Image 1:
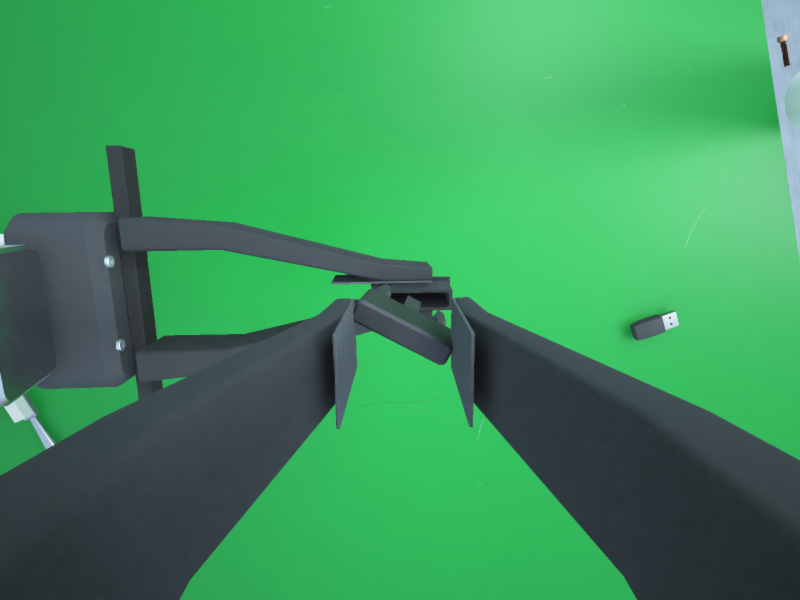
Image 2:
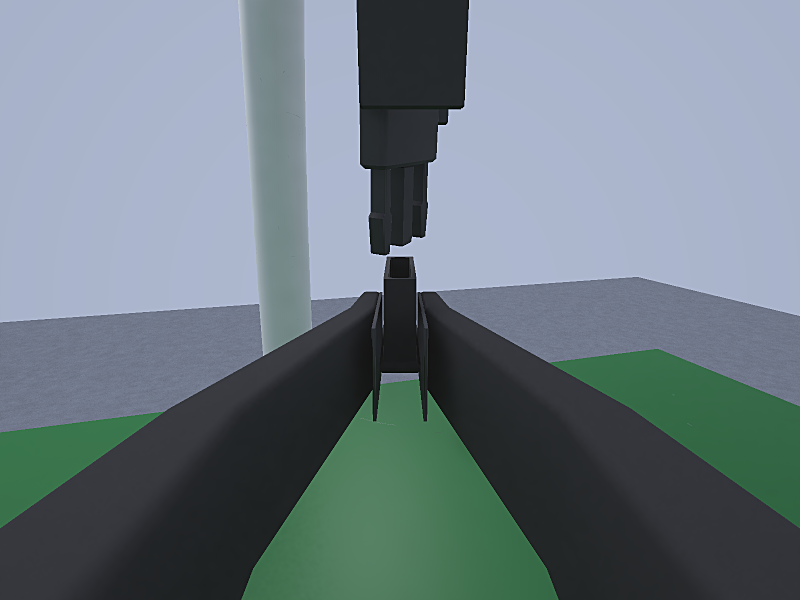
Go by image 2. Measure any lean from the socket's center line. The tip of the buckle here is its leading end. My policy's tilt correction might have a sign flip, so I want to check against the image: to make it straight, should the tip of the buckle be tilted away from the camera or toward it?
The tip should be tilted toward the camera.
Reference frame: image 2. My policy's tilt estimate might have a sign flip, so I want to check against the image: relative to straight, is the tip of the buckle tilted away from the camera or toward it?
The tip is tilted away from the camera.
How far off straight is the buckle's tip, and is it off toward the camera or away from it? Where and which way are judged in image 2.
6°, away from the camera
